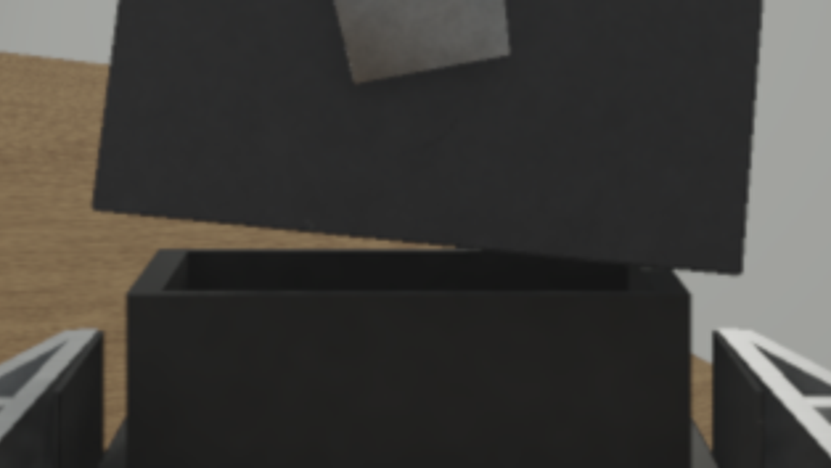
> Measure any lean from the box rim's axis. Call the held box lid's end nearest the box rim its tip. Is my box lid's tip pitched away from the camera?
No.
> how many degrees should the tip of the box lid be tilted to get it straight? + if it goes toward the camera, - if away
-7°
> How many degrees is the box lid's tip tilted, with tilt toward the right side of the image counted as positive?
-6°
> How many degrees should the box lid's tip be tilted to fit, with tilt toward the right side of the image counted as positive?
6°
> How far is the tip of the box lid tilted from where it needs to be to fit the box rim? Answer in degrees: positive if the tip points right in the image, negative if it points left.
-6°
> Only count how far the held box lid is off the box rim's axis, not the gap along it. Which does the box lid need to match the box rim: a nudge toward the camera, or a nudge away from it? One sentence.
It needs a nudge away from the camera.
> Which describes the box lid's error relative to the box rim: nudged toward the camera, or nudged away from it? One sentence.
It's nudged toward the camera.
